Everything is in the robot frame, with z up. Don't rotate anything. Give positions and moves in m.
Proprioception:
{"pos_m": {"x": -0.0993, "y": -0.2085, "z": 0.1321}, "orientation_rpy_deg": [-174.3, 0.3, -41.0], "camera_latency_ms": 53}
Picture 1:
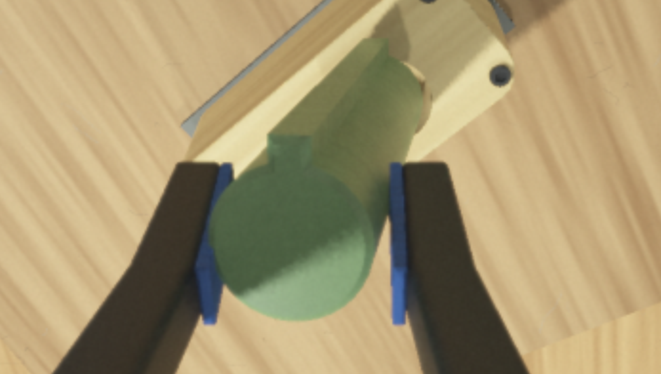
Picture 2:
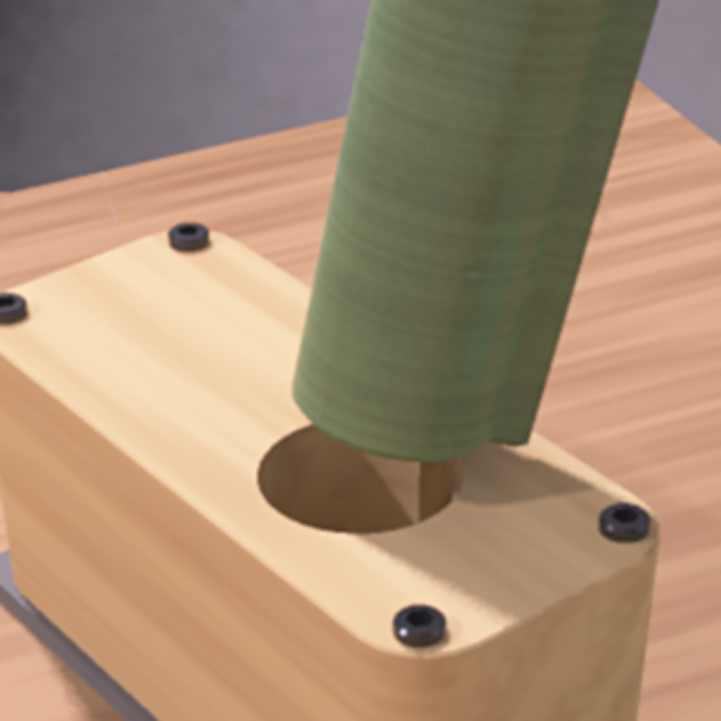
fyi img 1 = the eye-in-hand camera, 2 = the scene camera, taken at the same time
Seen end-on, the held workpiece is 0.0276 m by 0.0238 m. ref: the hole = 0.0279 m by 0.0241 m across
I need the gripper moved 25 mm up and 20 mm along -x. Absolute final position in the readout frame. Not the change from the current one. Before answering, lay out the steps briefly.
Now at {"x": -0.0993, "y": -0.2085, "z": 0.1321}
Move by {"x": -0.0200, "y": 0.0000, "z": 0.0250}
x: -0.0993 - 0.0200 = -0.1193
y: -0.2085 + 0.0000 = -0.2085
z: 0.1321 + 0.0250 = 0.1571
Final answer: {"x": -0.1193, "y": -0.2085, "z": 0.1571}
